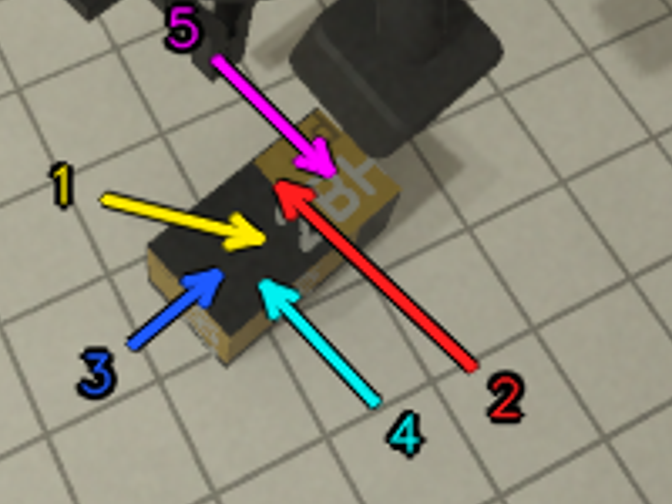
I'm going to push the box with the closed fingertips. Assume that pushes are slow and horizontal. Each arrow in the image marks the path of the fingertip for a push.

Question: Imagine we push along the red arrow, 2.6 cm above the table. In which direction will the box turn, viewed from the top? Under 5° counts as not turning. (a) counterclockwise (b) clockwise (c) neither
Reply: a
